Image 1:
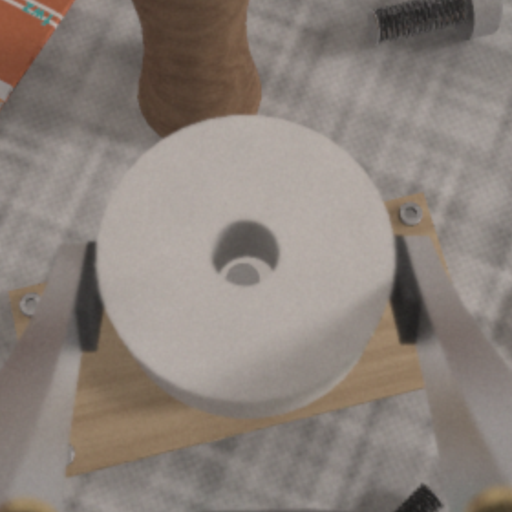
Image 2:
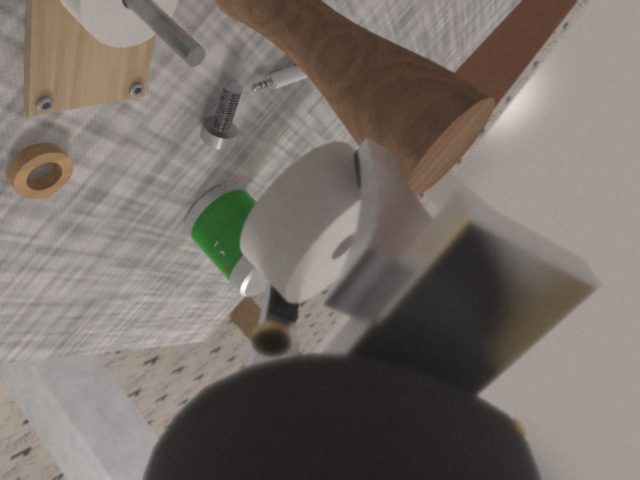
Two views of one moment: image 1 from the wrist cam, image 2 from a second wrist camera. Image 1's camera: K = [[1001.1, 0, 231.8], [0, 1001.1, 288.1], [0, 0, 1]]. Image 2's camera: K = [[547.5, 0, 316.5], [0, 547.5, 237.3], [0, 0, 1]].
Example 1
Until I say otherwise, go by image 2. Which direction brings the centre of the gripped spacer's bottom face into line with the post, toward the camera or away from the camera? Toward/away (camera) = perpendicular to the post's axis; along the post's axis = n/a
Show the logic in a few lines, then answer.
Image 2: leading end at (298, 202), post at (196, 57)
Image 1: leading end at (246, 286), post at (242, 279)
Let g be the gap along the axis, d the offset away from image 2's camera, and s the offset downward in image 2
s ≈ 9.0 mm
In image 2 it looks 40.4 mm out along the axis: 0.78 g + 0.62 d - 0.02 s = 40.4
In image 1 it looks -1.0 mm out along the axis: 0.27 g + 0.87 d - 0.41 s = -1.0
Solving: g = 65.8 mm, d = -17.3 mm
=> away

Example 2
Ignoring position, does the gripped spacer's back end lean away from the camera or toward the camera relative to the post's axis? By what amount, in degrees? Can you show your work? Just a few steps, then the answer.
Leading end at (298, 202)
10 mm back along its center line: (326, 228)
If it were straight, that would be at (325, 229)
The difference has a component of 0.2 px toward the camera
At about 1.23 px/mm, that's 0.2 / 1.23 = 0.2 mm
Its back end leans asin(0.2 / 10) = 1° that way, so its leading end points away from the camera
=> toward, 1 degree
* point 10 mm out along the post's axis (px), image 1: (243, 265)
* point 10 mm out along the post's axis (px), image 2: (215, 75)
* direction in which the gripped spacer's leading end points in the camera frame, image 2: [-0.68, -0.66, 0.32]
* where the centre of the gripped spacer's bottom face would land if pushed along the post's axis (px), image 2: (146, 50)
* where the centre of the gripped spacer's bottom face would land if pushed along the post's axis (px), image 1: (244, 371)

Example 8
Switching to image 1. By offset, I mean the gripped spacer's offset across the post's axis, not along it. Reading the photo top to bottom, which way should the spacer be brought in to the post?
Toward the top

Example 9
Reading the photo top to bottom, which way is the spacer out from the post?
Toward the bottom
